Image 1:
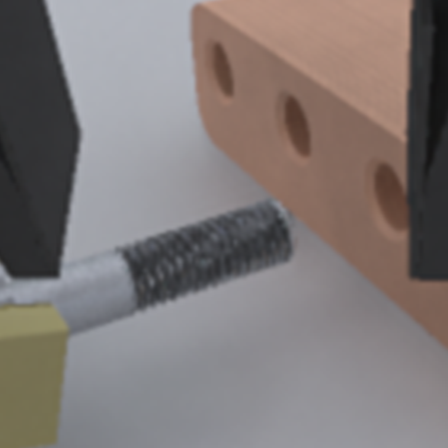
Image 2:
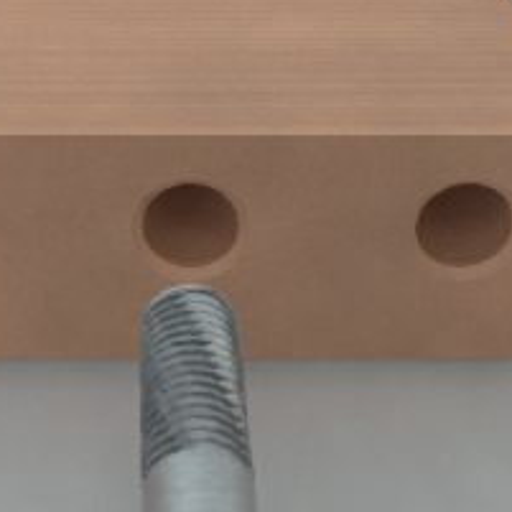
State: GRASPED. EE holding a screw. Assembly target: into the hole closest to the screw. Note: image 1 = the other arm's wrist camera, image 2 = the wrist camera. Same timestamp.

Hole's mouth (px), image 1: (385,199)
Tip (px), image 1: (280,229)
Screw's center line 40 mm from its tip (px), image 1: (69,299)
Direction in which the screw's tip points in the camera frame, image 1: [0.84, -0.29, 0.45]
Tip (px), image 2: (188,321)
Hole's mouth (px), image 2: (190,231)
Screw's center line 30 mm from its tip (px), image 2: (198,489)
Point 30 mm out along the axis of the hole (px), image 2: (187,365)
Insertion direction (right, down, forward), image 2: [0.00, -0.57, 0.82]
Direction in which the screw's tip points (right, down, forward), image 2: [-0.05, -0.56, 0.82]
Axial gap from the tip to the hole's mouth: 21.5 mm
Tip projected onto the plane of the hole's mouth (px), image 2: (190,229)
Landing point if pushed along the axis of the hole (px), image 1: (385,198)
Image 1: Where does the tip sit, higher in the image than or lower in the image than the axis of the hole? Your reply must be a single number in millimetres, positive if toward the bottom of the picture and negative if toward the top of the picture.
-0.3
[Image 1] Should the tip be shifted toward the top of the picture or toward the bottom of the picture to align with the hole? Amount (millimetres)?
Down, 0.3 mm
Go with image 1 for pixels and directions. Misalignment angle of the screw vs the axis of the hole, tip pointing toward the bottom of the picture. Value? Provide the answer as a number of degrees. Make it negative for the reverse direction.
-1
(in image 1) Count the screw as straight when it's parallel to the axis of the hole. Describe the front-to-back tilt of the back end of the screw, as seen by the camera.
Leaning toward the camera
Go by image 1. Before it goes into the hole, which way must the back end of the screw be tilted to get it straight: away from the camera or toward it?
The back end must be tilted 2° away from the camera.
